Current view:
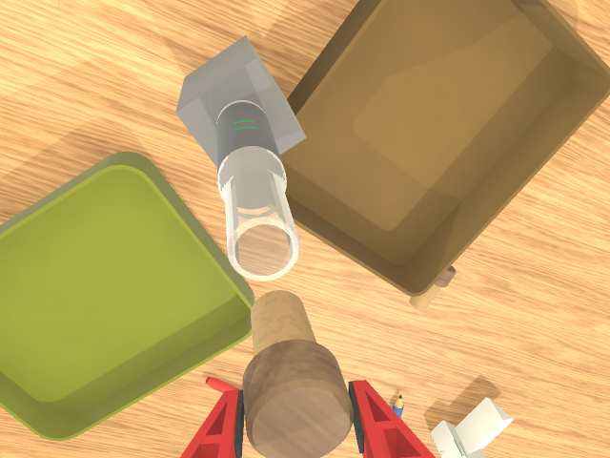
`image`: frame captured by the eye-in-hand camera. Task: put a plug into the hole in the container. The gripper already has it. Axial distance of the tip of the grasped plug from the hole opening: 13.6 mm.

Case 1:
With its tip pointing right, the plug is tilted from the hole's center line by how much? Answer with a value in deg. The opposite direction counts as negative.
-1
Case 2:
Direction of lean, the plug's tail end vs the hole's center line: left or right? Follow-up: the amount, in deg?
Right, 1°
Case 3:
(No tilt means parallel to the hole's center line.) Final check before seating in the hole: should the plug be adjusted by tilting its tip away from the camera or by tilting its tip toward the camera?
It should be adjusted by tilting its tip 2° toward the camera.
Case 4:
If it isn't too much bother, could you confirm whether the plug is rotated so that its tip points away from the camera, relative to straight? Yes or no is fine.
Yes
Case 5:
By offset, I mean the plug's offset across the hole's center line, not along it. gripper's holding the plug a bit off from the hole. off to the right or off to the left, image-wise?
to the right
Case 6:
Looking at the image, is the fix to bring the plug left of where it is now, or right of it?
The fix is to bring it left.
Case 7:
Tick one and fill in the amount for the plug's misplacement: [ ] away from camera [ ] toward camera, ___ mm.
Away from camera, 10.1 mm
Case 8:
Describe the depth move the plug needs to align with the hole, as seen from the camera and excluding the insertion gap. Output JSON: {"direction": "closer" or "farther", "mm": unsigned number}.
{"direction": "closer", "mm": 10.1}
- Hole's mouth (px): (264, 250)
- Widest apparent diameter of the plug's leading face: 54 px
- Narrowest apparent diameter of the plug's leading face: 45 px
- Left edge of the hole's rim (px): (235, 255)
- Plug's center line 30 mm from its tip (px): (296, 400)
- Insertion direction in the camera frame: [-0.15, -0.44, 0.88]
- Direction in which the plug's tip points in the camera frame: [-0.16, -0.41, 0.90]
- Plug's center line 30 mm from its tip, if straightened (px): (294, 405)
